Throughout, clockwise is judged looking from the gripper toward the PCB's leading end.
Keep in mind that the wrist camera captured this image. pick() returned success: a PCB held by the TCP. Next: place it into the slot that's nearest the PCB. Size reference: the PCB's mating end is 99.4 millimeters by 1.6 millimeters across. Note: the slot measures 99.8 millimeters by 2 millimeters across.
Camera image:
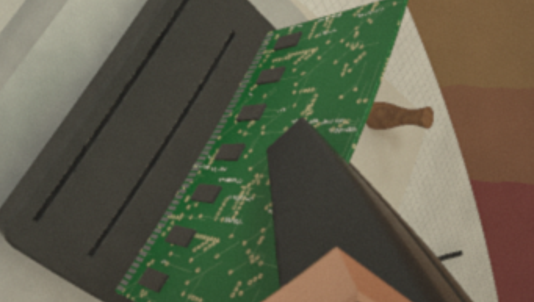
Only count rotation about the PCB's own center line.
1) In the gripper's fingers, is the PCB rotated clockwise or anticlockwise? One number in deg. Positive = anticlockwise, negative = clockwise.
-4
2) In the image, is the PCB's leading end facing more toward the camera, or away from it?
Away
